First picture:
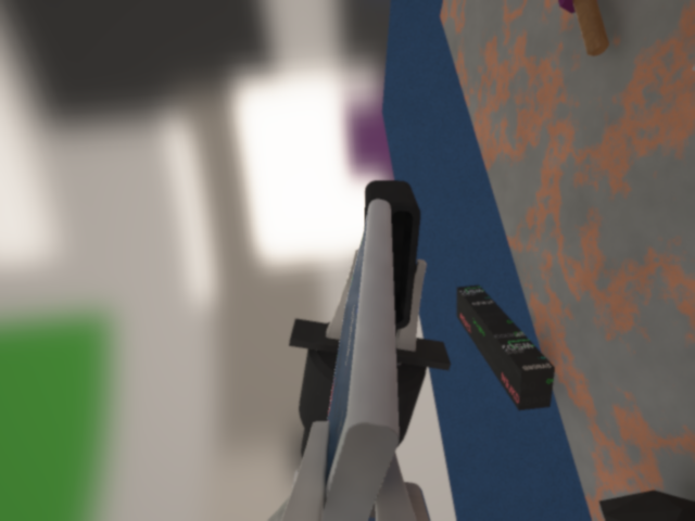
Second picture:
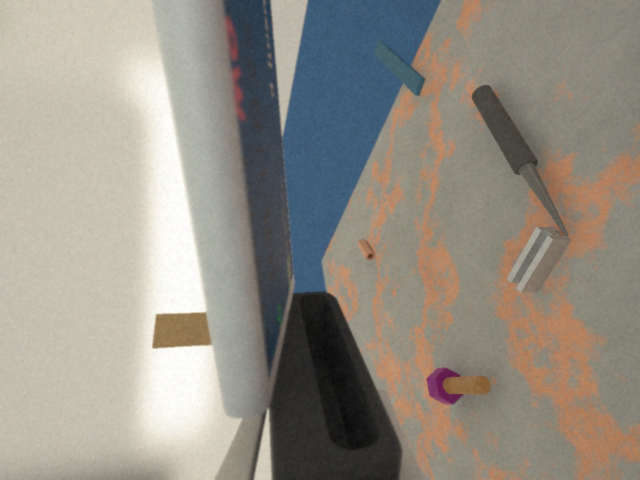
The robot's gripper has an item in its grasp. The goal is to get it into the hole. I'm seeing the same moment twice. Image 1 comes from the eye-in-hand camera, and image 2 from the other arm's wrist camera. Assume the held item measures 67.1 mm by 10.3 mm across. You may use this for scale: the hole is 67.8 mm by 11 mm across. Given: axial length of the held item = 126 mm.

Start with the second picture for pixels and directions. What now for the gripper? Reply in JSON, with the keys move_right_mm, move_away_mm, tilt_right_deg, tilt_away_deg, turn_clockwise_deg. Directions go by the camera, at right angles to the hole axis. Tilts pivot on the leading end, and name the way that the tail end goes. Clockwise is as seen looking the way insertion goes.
{"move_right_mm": 17.5, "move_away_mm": -5.9, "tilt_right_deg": 4, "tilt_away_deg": 0, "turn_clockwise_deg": -11}
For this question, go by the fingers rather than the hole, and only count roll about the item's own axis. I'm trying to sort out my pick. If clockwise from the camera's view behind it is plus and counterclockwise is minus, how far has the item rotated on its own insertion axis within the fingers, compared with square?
10.8°
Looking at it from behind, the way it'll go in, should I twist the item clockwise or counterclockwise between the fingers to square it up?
counterclockwise
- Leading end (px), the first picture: (366, 261)
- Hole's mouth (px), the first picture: (397, 271)
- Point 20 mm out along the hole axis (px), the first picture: (401, 292)
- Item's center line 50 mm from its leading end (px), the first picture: (360, 320)
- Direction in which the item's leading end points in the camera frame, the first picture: [0.08, -0.47, 0.88]
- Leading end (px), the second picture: (268, 329)
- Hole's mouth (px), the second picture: (328, 348)
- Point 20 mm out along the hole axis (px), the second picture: (329, 285)
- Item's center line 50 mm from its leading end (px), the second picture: (248, 159)
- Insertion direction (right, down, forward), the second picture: [-0.01, 0.95, 0.32]
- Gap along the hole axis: 3.1 mm
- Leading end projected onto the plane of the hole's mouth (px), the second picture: (268, 338)
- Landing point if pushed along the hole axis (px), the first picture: (366, 258)
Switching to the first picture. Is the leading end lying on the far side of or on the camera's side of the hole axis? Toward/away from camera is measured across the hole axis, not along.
Camera's side
